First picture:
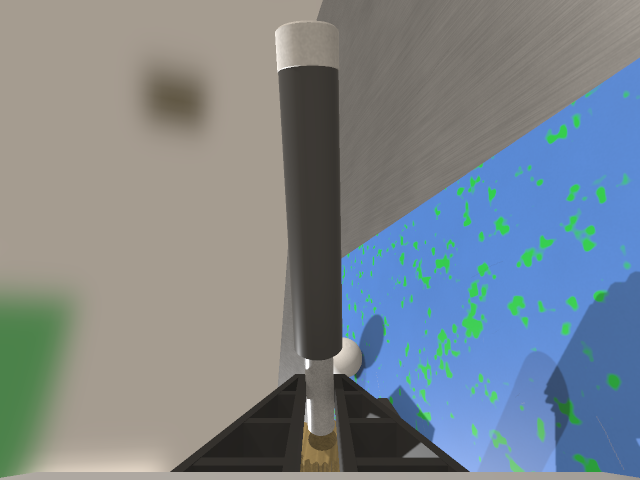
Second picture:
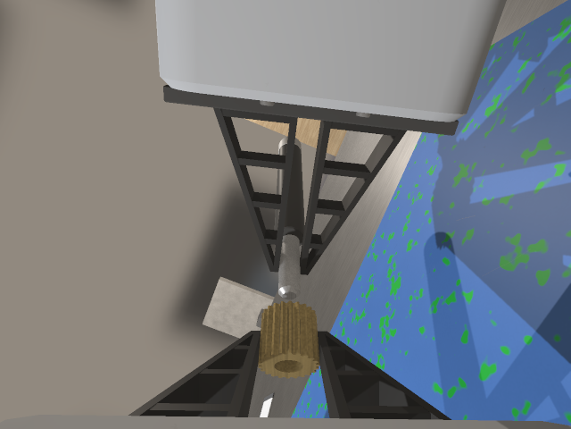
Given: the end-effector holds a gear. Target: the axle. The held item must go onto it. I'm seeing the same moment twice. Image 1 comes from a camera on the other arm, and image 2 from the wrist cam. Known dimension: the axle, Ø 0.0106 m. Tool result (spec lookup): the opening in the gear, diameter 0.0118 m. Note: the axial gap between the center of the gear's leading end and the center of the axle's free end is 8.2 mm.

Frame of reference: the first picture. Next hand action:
Shift the gear 3.5 mm toward the viewer. Then slide it straight on.
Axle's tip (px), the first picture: [321, 429]
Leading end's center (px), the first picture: [322, 438]
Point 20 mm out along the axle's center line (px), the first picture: [322, 468]
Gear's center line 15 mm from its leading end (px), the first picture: [323, 467]
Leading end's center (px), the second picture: [289, 316]
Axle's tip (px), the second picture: [289, 295]
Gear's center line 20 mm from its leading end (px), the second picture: [288, 361]
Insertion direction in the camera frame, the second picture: [0.01, -0.67, 0.75]
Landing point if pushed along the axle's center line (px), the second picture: [289, 300]
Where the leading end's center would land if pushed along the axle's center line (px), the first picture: [322, 421]

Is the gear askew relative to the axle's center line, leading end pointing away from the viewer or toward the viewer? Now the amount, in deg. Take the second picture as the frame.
0.0°
